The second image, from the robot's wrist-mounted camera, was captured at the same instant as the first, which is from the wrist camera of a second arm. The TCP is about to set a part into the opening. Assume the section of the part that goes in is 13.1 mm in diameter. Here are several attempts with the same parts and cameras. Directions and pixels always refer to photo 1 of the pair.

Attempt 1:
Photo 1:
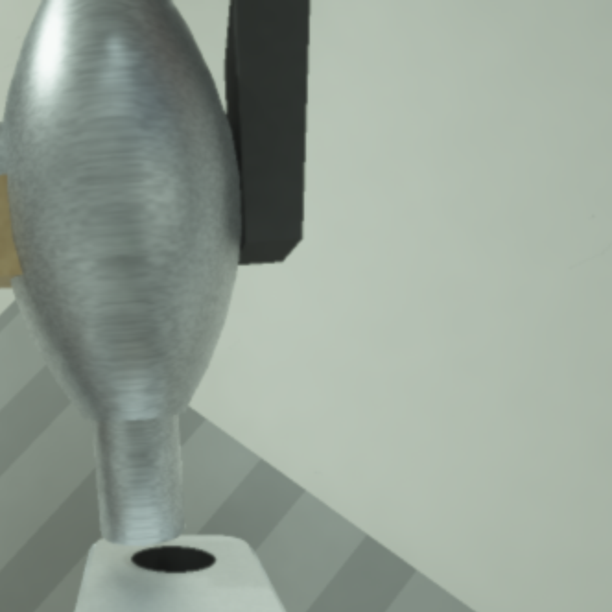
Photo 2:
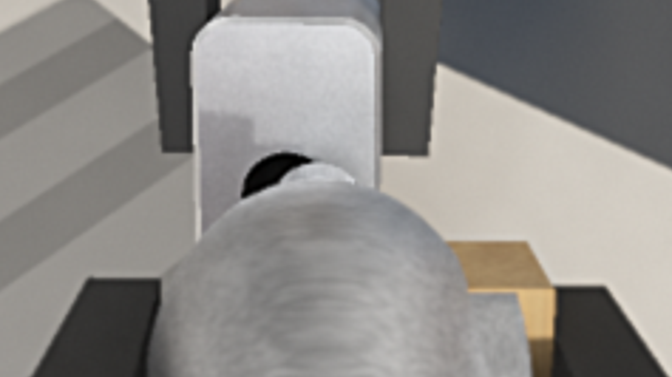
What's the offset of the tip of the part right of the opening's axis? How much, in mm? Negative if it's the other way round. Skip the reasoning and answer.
-4.8

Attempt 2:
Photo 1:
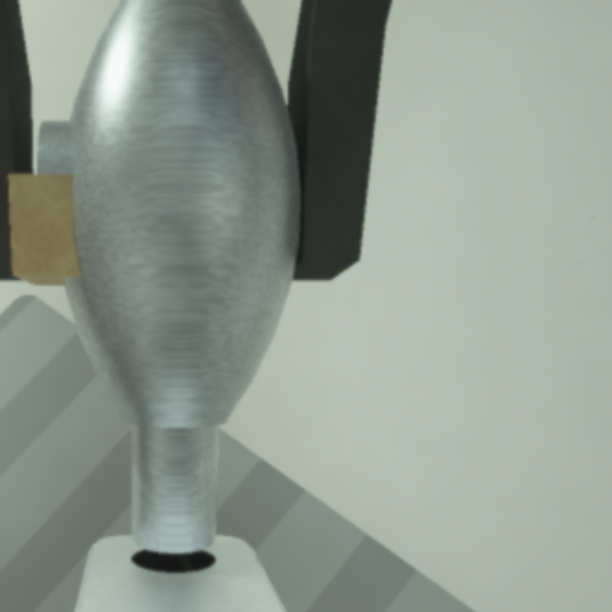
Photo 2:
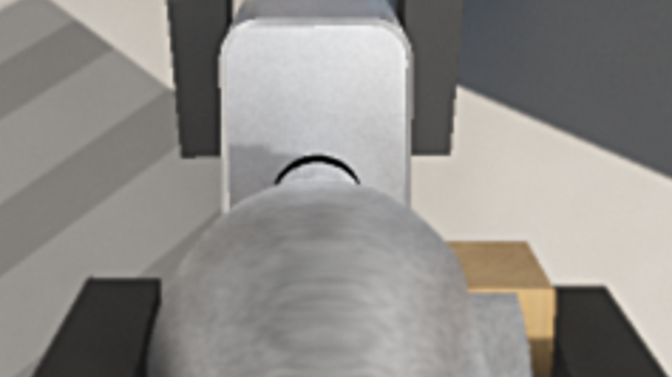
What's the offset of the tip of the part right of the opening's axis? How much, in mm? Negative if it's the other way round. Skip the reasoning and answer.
0.0
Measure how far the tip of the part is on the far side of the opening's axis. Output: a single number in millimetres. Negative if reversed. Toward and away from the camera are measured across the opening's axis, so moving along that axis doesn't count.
0.0

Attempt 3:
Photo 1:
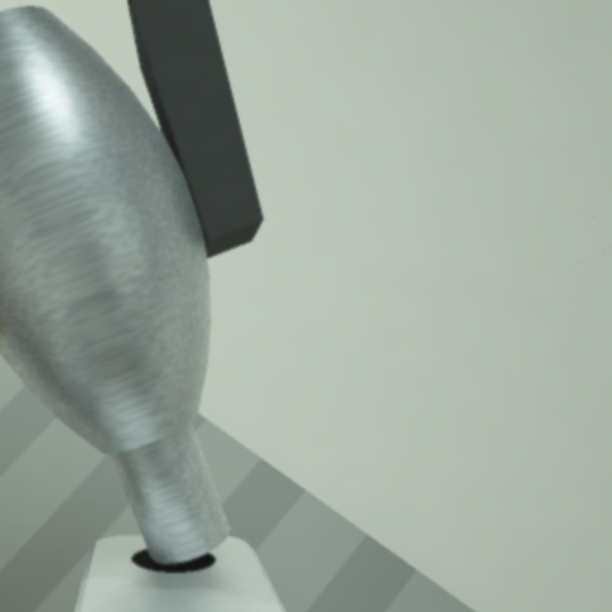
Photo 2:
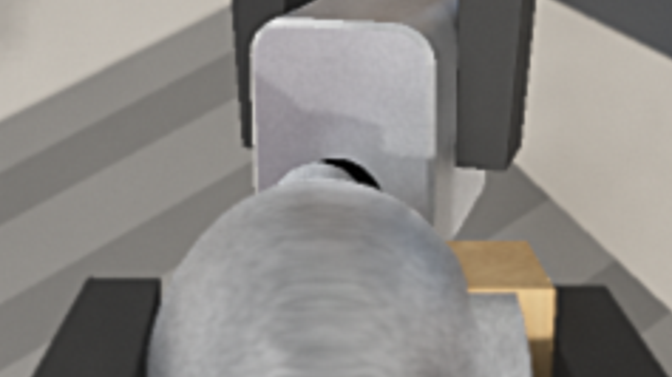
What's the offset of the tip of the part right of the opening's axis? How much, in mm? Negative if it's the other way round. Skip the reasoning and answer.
2.7
